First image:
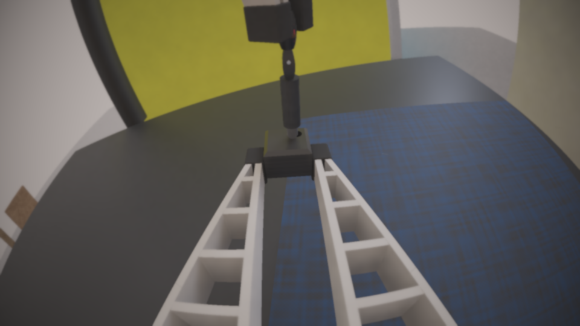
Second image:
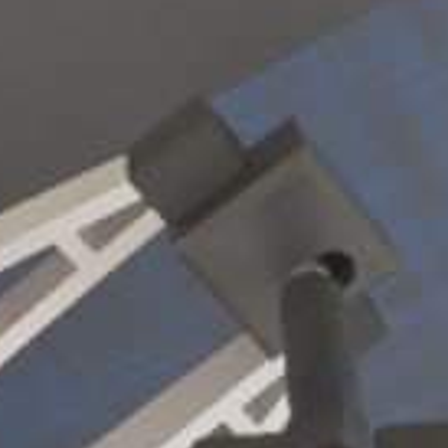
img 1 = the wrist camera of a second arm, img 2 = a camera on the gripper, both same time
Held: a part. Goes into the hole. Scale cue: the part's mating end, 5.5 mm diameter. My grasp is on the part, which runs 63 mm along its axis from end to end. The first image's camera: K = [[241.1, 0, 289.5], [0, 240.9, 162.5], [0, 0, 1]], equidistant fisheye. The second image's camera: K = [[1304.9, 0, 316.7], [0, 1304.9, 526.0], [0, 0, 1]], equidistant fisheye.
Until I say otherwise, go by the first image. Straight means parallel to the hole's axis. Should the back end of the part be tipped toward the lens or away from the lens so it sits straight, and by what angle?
Away from the lens, 4°
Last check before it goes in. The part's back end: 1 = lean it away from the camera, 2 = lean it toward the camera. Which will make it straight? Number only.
1
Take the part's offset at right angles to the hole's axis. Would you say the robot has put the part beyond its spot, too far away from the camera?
No
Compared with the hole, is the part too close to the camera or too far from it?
Too close
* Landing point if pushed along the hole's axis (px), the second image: [308, 274]
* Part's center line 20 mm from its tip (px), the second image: [317, 345]
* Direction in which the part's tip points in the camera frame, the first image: [0.05, 0.72, 0.69]
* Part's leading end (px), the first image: [292, 136]
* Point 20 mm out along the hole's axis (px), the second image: [354, 335]
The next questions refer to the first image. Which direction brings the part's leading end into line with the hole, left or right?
Right
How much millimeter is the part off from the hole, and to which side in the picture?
1.8 mm to the left
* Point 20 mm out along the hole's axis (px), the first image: [294, 99]
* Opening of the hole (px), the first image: [295, 133]
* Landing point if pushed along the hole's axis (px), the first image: [292, 137]
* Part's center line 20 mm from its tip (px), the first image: [290, 102]
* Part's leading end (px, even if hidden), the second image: [308, 274]
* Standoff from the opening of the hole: 0.3 mm
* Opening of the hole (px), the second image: [333, 271]
